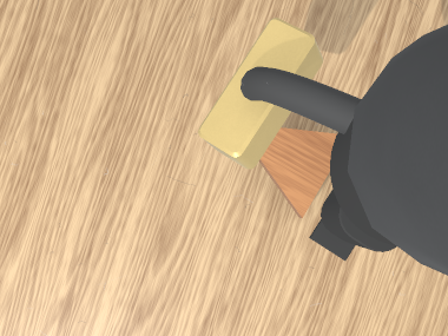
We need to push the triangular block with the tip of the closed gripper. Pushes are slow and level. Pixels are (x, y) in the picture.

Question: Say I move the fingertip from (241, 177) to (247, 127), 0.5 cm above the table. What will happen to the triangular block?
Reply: It slides, and turns clockwise by about 20° (seen from above).
